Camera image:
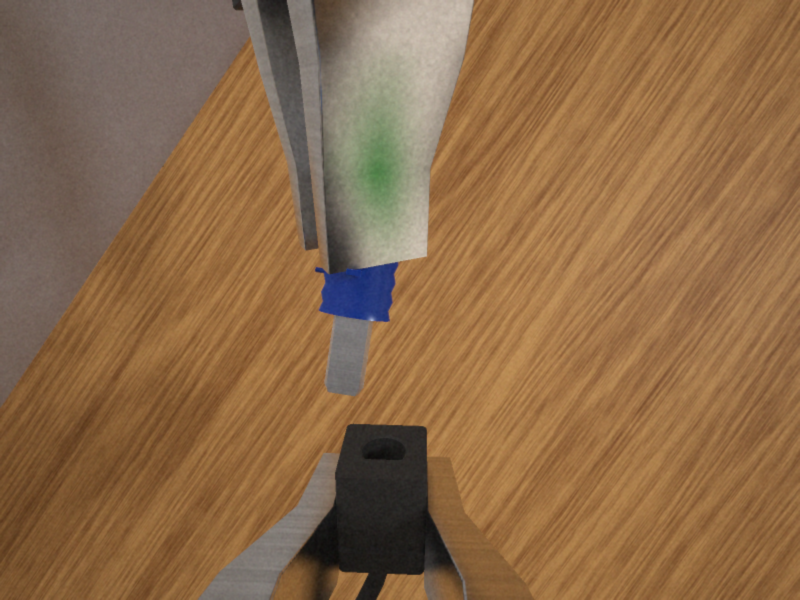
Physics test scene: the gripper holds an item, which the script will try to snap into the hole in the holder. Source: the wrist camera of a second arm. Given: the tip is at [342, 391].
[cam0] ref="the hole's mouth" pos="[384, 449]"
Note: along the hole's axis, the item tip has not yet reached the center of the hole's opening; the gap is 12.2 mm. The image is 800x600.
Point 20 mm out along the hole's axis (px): [383, 368]
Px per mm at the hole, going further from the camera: 2.9
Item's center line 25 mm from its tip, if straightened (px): [339, 282]
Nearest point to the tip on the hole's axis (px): [384, 401]

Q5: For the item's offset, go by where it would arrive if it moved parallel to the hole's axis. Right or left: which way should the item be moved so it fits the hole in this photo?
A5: right

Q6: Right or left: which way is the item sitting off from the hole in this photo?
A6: left

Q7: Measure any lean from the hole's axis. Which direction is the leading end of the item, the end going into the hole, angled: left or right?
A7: left

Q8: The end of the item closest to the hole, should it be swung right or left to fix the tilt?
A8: It should be swung right.

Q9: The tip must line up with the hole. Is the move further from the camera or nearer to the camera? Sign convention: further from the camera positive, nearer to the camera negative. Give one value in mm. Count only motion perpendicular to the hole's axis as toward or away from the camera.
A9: -4.5

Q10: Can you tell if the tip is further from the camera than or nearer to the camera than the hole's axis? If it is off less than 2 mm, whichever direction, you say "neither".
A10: Further

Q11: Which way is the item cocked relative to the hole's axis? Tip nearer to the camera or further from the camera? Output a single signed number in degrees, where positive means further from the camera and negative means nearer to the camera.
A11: -13

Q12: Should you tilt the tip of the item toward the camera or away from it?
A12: away
